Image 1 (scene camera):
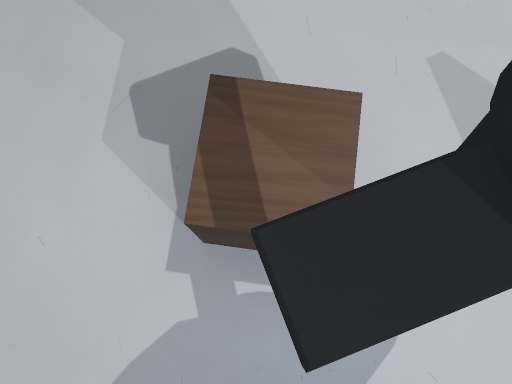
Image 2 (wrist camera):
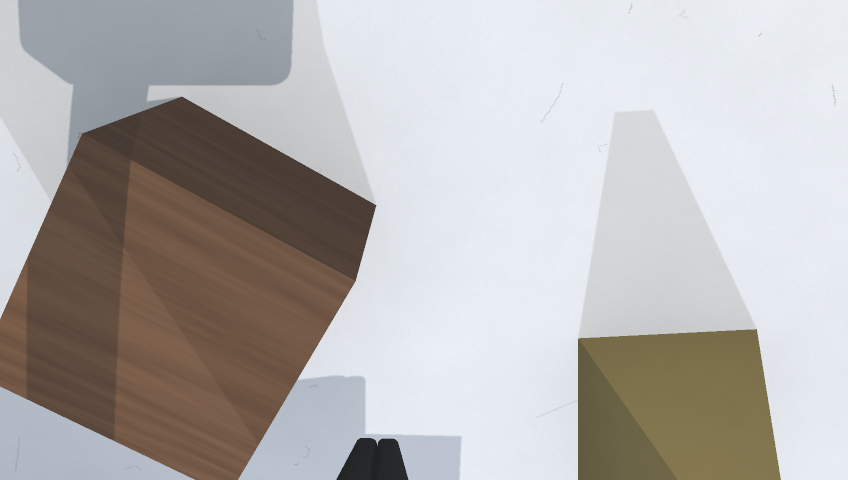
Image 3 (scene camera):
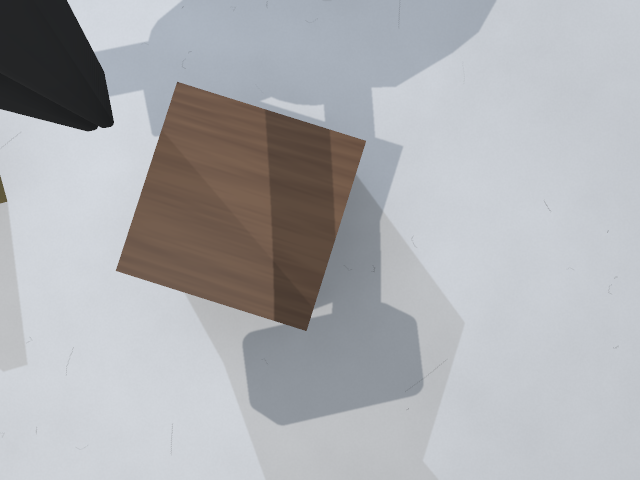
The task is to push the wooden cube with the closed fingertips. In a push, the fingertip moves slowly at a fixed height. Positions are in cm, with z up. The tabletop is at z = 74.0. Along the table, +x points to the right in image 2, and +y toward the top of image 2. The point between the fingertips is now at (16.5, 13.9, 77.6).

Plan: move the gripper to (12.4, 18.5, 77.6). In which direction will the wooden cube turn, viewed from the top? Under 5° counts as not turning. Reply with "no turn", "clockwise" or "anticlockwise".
no turn
